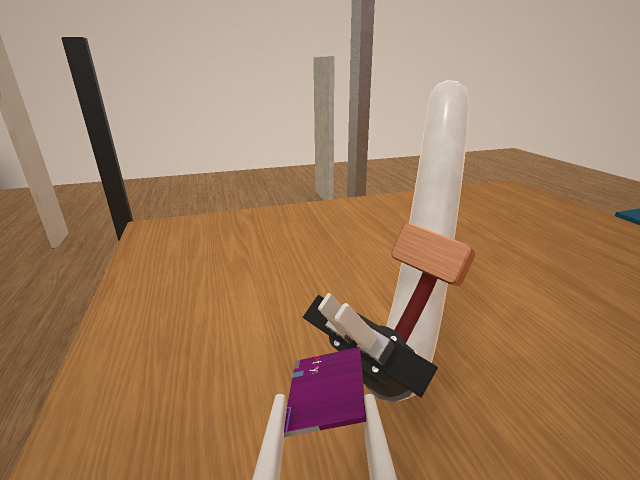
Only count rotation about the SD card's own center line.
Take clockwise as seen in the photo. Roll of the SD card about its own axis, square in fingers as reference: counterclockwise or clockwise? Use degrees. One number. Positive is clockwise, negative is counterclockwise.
-16

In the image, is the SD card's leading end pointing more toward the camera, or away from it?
away

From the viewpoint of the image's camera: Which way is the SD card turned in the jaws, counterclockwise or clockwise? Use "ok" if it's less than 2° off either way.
counterclockwise
